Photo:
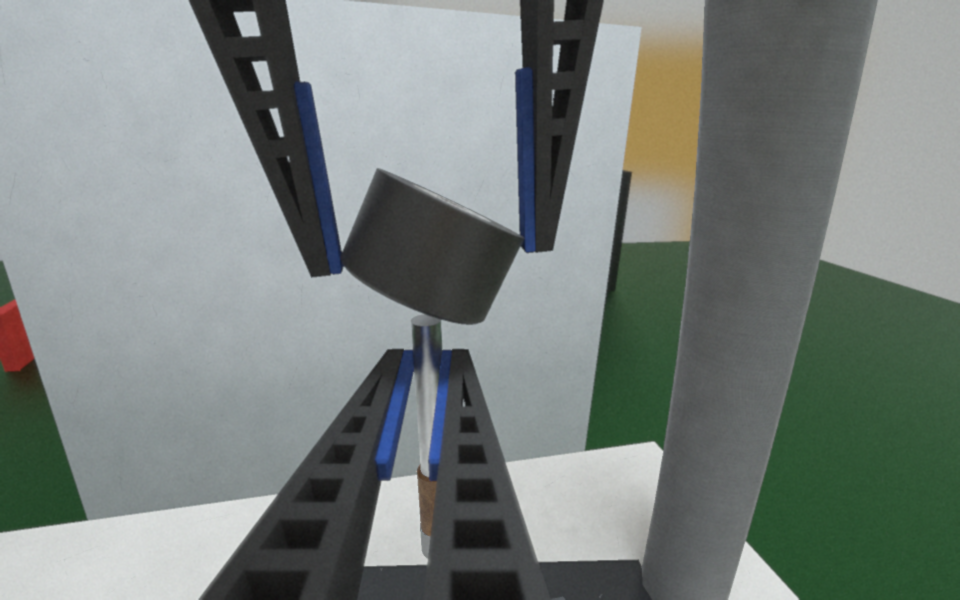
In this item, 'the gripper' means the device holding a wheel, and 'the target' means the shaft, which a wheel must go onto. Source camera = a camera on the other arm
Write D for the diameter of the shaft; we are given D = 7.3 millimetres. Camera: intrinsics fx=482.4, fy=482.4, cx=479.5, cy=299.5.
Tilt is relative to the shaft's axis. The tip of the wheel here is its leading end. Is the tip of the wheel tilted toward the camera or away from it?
toward
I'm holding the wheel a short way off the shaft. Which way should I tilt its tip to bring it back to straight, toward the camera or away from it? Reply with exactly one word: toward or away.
away
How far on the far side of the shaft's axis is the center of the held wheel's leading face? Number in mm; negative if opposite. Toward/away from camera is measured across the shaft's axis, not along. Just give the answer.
-2.7
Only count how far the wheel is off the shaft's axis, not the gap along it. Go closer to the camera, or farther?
Farther.
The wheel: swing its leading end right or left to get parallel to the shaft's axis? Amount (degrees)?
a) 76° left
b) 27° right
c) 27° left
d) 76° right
b
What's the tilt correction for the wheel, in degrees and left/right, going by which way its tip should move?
27° right
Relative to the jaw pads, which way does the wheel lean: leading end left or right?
Left
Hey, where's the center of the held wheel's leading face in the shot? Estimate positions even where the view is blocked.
(414,289)
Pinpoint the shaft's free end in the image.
(426,319)
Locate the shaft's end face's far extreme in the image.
(425,314)
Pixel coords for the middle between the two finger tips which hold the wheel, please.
(435,260)
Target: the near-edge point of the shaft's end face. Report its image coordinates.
(426,325)
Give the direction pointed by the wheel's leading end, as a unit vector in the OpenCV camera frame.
[-0.43, 0.88, 0.19]
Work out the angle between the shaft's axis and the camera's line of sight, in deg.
67°
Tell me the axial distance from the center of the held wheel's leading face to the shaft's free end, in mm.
8.9 mm
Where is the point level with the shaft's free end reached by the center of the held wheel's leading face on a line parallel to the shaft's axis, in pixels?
(416,325)
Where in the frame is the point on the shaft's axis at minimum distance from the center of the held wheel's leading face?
(424,284)
